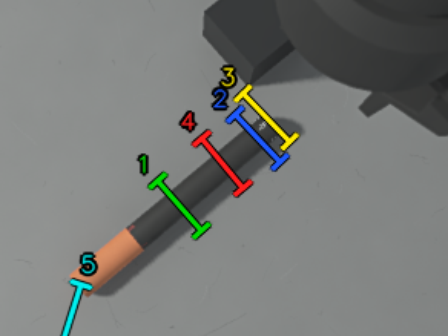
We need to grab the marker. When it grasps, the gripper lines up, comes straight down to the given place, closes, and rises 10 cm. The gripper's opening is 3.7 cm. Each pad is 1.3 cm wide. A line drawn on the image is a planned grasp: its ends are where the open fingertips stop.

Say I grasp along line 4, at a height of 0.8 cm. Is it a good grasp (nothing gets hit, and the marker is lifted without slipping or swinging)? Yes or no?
Yes
